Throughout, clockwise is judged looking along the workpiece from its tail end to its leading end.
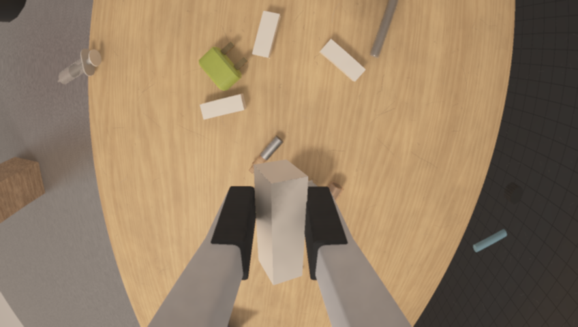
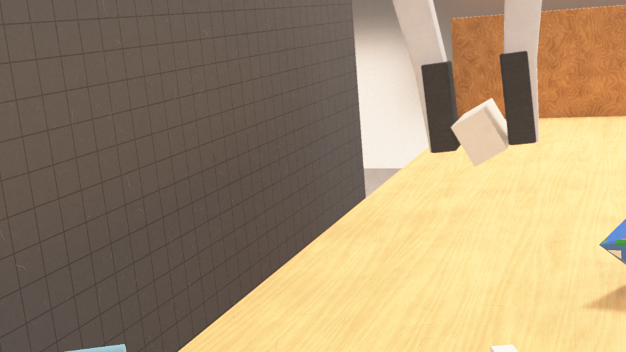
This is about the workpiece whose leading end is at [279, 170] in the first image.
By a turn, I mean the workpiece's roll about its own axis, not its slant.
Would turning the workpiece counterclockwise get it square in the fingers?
Yes
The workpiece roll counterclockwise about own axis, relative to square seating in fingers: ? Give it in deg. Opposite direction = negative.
-24
